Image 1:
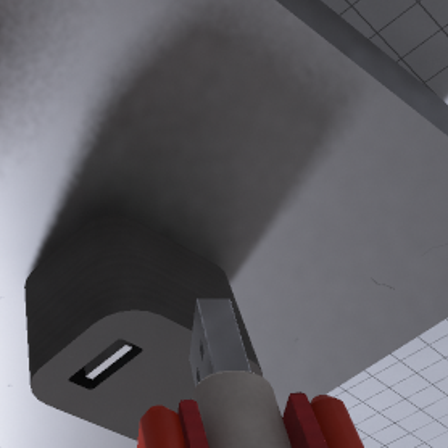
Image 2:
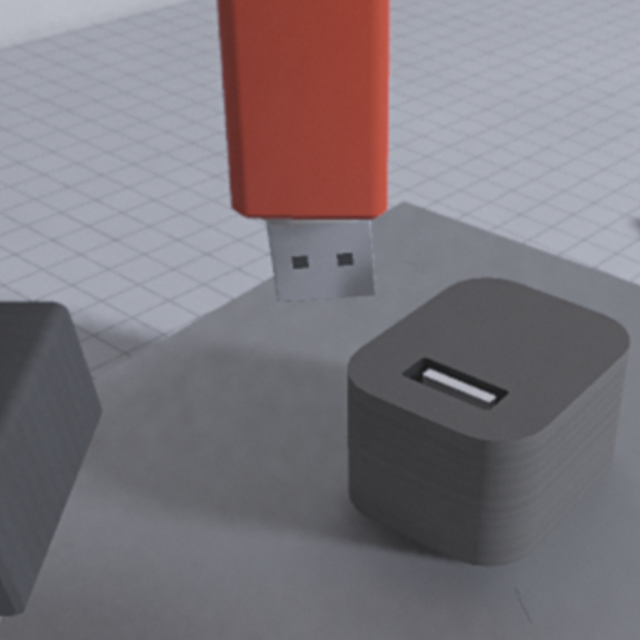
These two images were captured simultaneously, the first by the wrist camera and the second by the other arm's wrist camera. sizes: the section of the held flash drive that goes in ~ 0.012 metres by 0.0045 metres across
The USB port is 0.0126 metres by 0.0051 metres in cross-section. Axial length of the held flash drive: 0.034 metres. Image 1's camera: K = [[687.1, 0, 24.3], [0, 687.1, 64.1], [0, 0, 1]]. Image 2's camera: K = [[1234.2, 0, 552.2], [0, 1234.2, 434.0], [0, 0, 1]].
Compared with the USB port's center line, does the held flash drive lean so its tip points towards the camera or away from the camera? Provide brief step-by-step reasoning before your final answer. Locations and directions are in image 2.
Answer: If it were straight, the held flash drive would be seen about 60° from end-on
It's seen about 56° from end-on
Its back end leans 60 - 56 = 4° towards the camera, so its tip points away from the camera
=> Away
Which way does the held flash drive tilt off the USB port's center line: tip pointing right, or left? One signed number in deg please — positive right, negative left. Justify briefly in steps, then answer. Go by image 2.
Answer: Tip at (327, 289)
10 mm back along its center line: (318, 219)
If it were straight, that would be at (325, 216)
The difference has a component of 6.3 px left
At about 8.57 px/mm, that's 6.3 / 8.57 = 0.7 mm
Its back end leans asin(0.7 / 10) = 4° that way, so its tip points right
=> +4
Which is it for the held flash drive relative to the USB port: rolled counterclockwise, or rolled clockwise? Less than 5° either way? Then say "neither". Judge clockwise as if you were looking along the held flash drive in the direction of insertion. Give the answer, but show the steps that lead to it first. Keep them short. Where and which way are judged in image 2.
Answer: Across its tip, its midline runs from (277, 292) to (375, 286)
Matched to the USB port, that would run from (289, 274) to (366, 304)
So it's rolled about 39° counterclockwise
=> Counterclockwise
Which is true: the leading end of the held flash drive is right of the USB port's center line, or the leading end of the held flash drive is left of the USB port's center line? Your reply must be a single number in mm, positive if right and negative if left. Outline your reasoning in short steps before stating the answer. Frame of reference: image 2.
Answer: Tip at (327, 289), USB port at (455, 383)
Gap along the axis ≈ 5.4 mm
Pushed straight in, it lands at (327, 326)
Its miss has a component of 128.1 px left
Scale that way ≈ 8.19 px/mm
Offset = 128.1 / 8.19 = 15.6 mm
=> -15.6
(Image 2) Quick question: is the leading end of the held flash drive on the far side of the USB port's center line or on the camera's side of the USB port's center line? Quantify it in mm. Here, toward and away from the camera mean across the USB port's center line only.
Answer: Far side, 12.1 mm
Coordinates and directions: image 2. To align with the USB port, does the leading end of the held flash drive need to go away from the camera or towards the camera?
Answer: Towards
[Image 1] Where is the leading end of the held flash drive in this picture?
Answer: (208, 328)
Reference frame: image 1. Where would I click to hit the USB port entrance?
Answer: (105, 365)
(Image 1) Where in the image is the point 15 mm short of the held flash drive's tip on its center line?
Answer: (234, 431)
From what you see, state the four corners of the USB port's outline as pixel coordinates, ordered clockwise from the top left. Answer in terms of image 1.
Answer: (66, 380), (119, 337), (144, 349), (91, 390)
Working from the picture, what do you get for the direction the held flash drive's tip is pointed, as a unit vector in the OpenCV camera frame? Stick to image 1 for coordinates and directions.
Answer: [0.03, -0.47, 0.88]
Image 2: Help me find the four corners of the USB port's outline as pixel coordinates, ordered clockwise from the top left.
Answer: (399, 374), (424, 356), (511, 391), (488, 411)
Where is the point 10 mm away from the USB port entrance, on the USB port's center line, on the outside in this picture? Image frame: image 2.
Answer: (458, 311)
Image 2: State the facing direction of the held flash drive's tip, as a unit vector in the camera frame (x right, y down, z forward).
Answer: [-0.02, 0.75, 0.66]
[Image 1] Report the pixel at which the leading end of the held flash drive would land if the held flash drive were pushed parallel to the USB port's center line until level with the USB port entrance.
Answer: (198, 296)
